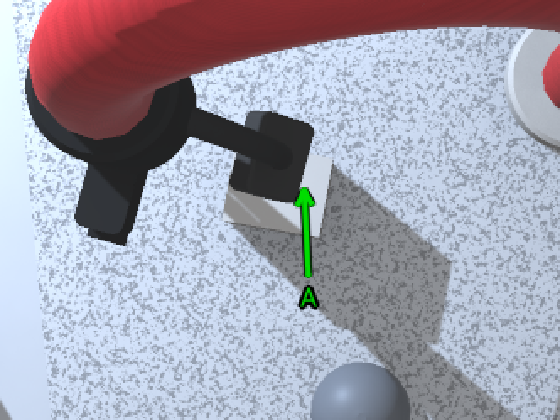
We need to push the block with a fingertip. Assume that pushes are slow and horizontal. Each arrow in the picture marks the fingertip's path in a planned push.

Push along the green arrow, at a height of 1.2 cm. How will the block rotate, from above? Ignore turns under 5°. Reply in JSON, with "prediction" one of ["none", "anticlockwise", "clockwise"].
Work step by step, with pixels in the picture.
The push goes from (308, 274) to (304, 190).
In the picture, it goes mostly up.
The center of mass is at (279, 191).
The push's line passes right of the center of mass.
Pushing up, right of the center of mass, turns it counterclockwise.
Answer: {"prediction": "anticlockwise"}
